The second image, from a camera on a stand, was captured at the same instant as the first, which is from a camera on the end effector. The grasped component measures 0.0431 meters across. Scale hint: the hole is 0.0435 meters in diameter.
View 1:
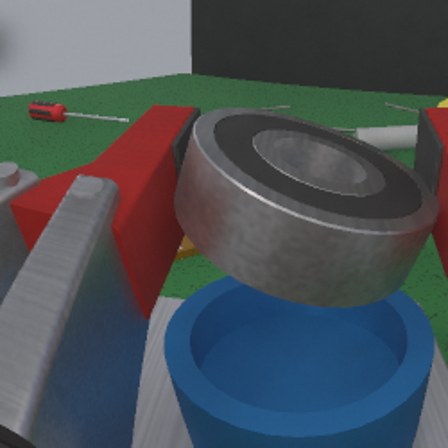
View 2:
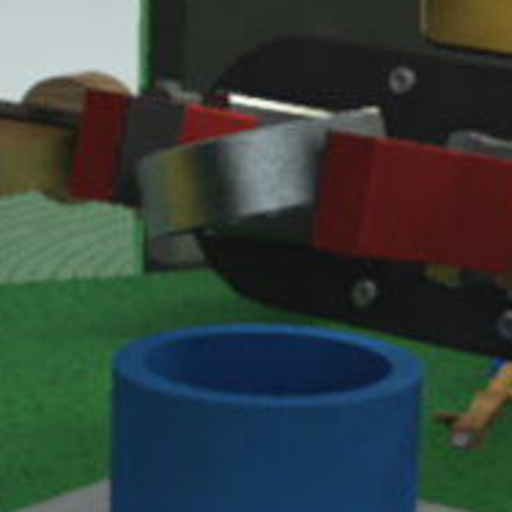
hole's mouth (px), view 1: x=298, y=332
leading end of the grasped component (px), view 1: x=295, y=224
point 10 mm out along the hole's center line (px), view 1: x=297, y=296
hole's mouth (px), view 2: x=268, y=362
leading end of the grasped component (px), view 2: x=273, y=213
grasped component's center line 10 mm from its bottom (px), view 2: x=261, y=156
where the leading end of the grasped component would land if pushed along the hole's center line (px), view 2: x=268, y=362
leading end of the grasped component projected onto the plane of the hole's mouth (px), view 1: x=298, y=332
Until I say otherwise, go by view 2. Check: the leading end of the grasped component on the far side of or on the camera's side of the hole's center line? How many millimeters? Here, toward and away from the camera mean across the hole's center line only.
0.0 mm
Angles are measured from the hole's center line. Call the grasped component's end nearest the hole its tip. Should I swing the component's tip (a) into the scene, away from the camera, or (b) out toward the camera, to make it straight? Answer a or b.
a
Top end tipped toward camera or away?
away
